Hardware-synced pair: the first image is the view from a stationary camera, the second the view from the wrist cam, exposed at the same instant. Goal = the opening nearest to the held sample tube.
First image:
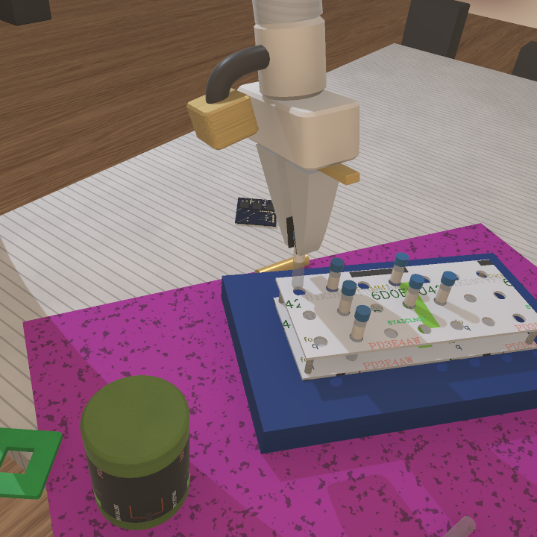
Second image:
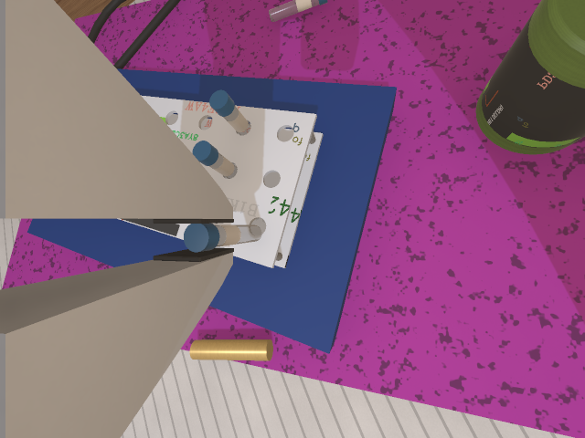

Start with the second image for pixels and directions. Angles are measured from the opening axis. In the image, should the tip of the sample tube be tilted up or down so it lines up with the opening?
down

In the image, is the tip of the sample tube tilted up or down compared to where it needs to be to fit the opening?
up

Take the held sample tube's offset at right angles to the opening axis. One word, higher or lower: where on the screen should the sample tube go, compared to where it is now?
higher

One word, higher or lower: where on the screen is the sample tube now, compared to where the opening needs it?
lower

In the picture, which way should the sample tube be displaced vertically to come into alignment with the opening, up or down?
Up
